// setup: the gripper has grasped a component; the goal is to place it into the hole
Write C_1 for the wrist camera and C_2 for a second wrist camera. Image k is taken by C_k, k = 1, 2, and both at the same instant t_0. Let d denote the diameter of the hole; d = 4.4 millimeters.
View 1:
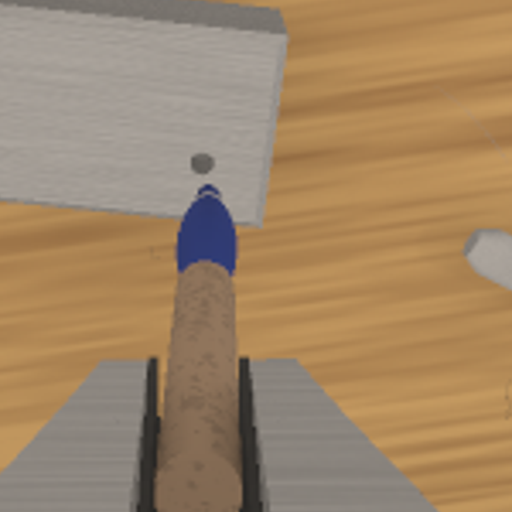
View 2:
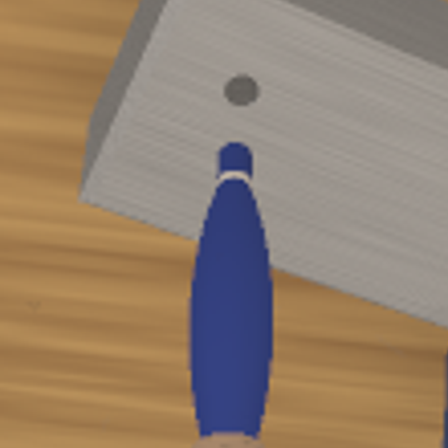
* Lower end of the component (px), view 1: (208,195)
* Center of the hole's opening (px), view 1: (202,164)
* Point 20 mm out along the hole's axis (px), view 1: (203,212)
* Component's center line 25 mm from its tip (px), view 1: (206,246)
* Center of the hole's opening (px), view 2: (241,91)
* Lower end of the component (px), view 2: (234,154)
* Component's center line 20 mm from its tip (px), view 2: (232,284)
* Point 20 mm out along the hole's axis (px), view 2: (243,188)
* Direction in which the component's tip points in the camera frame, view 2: [0.02, -0.81, 0.58]
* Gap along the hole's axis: 13.8 mm
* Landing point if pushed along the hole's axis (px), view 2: (233,90)
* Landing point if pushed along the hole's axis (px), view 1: (207,163)
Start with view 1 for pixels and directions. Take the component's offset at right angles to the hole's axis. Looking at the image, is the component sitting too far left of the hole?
No
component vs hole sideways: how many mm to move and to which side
1.0 mm, left
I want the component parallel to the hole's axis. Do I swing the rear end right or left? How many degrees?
1 degree right
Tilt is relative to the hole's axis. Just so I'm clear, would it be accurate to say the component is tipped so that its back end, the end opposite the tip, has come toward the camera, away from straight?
Yes
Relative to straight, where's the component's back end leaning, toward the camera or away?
It's leaning toward the camera.
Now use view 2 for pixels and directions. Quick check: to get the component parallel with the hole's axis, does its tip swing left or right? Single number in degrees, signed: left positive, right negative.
1
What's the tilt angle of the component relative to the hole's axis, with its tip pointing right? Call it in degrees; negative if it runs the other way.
1
